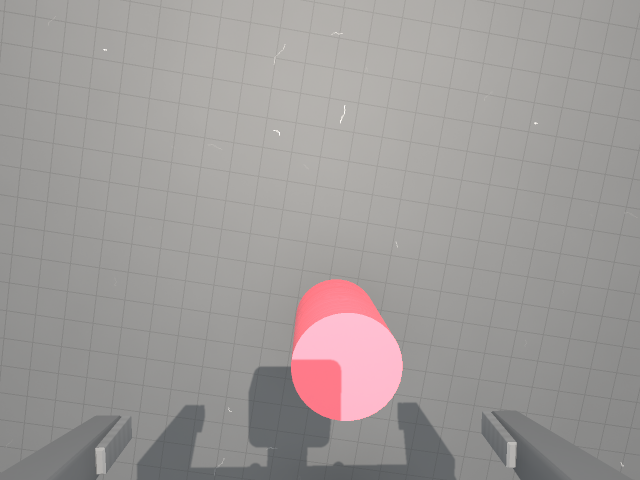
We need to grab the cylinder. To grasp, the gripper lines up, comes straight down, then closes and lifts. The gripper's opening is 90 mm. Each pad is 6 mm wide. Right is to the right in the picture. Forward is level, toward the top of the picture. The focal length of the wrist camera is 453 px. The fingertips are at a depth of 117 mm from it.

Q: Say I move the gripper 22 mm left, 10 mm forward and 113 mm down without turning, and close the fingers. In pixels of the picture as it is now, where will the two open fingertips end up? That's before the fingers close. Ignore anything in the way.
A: (173, 293) and (353, 292)

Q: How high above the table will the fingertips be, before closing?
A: 34 mm

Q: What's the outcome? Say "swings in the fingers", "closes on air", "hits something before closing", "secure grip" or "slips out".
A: hits something before closing

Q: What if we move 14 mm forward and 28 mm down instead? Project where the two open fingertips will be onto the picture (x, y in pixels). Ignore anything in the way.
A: (165, 338) and (448, 336)

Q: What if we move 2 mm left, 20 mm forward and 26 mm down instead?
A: (154, 320) and (444, 318)
